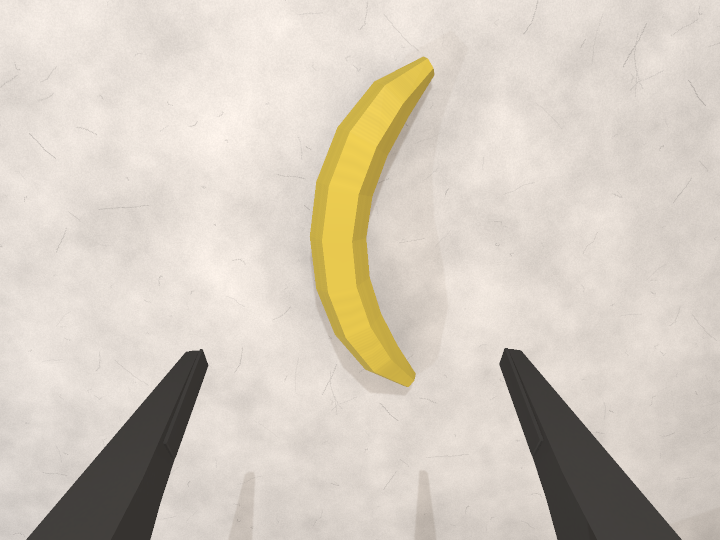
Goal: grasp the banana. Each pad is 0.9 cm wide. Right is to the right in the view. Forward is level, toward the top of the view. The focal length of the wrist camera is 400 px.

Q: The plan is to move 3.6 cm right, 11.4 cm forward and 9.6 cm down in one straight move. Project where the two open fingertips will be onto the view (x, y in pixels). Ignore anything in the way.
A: [324, 68] and [521, 69]

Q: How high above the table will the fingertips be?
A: 1.5 cm

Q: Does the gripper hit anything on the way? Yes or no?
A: No

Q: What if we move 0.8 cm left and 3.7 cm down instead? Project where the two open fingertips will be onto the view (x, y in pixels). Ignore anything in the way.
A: [218, 319] and [452, 318]

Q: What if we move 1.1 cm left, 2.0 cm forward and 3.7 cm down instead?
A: [207, 273] and [448, 273]

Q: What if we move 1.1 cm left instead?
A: [174, 357] and [470, 356]

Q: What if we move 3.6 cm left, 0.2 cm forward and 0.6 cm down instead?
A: [106, 345] and [394, 344]

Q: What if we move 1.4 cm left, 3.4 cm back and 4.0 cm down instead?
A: [214, 387] and [434, 386]

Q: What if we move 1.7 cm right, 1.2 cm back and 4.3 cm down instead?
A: [279, 339] and [502, 338]

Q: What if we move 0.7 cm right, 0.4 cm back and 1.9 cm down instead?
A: [243, 344] and [501, 343]
